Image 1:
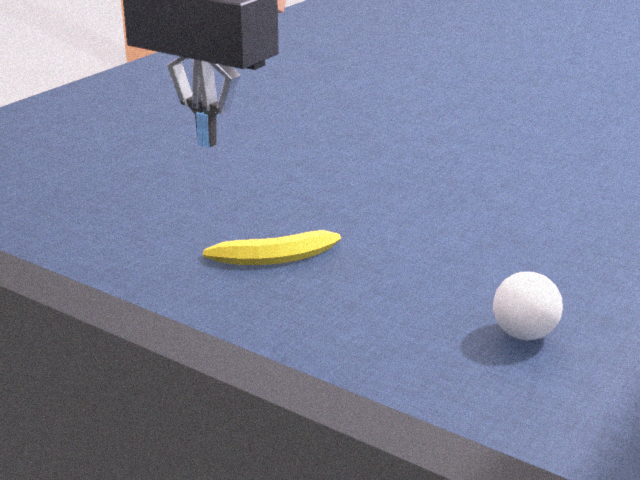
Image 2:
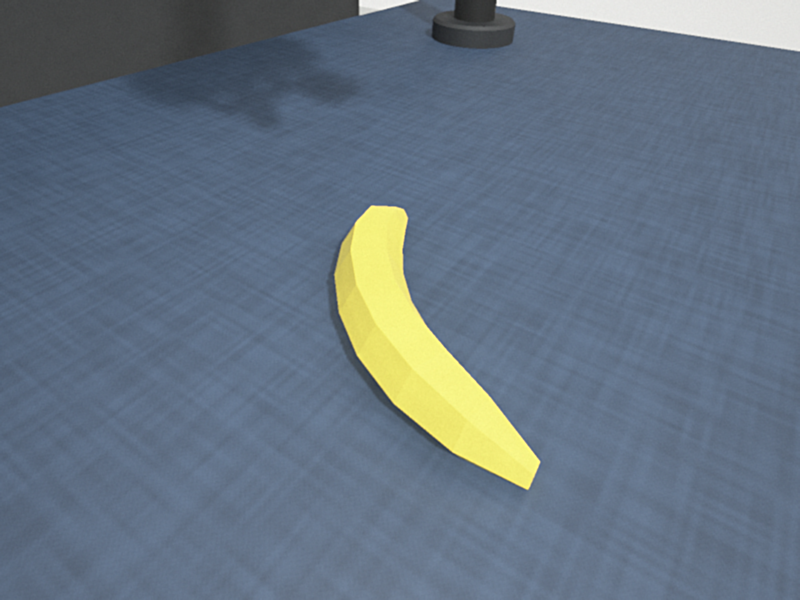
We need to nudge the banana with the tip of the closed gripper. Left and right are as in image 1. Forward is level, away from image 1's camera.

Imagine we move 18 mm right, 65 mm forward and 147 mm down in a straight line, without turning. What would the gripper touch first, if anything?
The table
